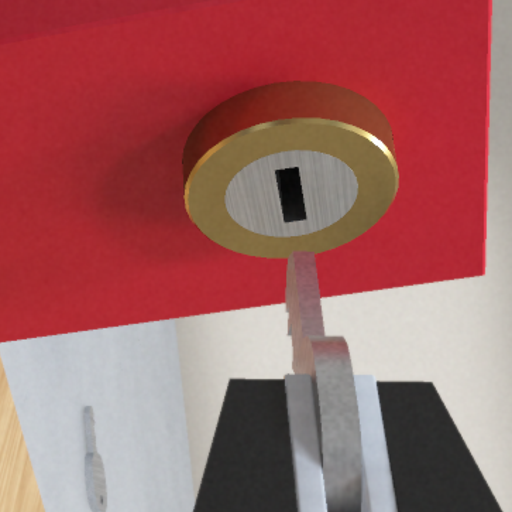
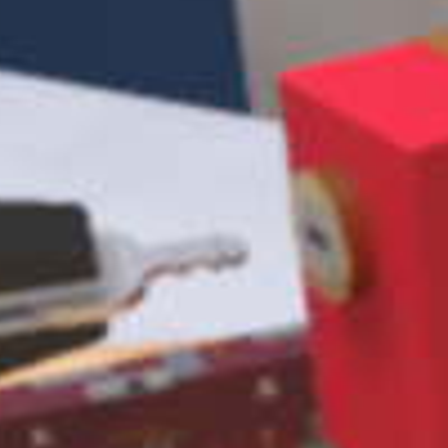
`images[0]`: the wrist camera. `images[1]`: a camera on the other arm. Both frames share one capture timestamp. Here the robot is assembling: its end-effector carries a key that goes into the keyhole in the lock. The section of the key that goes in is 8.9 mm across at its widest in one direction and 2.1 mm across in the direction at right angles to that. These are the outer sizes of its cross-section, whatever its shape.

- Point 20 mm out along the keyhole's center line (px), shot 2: (213, 267)
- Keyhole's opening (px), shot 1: (291, 195)
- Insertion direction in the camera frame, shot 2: [0.89, -0.31, 0.32]
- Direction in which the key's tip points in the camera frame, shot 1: [0.02, -0.70, 0.71]
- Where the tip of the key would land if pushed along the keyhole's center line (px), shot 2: (310, 233)
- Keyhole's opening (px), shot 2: (317, 238)
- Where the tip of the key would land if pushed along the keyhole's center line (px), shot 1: (287, 177)

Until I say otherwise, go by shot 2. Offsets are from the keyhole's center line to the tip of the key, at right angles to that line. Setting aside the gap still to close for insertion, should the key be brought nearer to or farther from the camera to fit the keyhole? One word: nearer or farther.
nearer

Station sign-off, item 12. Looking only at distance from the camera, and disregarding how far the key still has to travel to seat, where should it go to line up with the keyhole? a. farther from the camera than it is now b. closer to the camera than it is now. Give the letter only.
b

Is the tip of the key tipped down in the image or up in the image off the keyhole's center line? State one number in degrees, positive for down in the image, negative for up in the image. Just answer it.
+7

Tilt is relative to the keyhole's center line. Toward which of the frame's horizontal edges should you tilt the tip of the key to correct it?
Toward the top edge
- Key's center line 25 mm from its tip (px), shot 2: (106, 272)
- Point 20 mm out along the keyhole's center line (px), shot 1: (306, 343)

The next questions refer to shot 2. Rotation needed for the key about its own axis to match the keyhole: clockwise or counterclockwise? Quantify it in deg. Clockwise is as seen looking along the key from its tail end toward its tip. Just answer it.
Counterclockwise, 13°

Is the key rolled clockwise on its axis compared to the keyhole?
Yes
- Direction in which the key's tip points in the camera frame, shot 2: [0.98, -0.18, 0.13]
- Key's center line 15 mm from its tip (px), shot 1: (308, 364)
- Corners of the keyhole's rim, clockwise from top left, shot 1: (274, 169), (298, 166), (306, 219), (284, 222)

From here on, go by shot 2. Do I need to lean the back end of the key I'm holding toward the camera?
Yes.

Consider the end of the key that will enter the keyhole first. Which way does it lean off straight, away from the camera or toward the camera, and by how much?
Toward the camera, 13°
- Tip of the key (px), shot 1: (297, 267)
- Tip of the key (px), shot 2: (247, 250)
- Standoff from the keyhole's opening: 12 mm

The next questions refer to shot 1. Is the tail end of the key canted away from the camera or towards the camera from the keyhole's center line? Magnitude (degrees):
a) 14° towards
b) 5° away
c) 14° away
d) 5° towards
a

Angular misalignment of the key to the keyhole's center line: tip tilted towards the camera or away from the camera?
Away
